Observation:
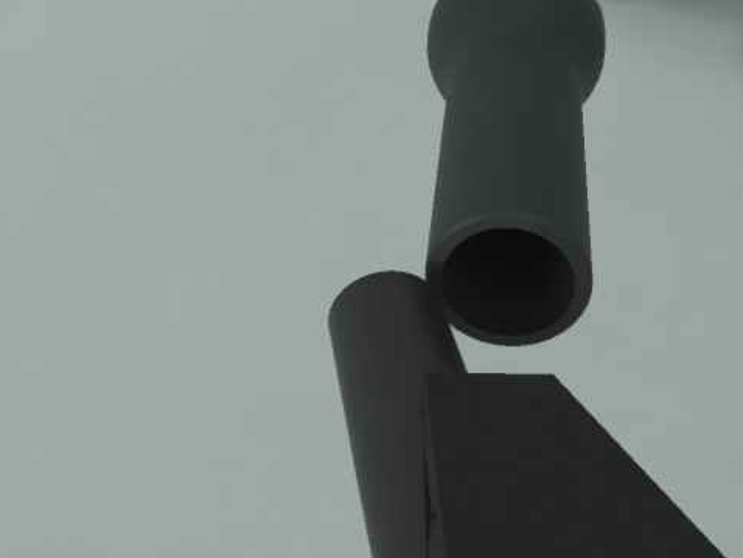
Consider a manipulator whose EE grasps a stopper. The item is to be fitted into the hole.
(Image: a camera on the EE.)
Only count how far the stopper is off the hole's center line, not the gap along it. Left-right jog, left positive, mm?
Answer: -10.4 mm

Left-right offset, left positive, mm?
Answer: 10.4 mm

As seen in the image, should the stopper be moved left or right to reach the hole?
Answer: Right

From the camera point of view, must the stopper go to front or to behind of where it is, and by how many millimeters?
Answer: To front, 3.4 mm

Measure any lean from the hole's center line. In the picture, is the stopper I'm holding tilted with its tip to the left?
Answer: Yes

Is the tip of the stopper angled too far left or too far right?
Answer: Too far left
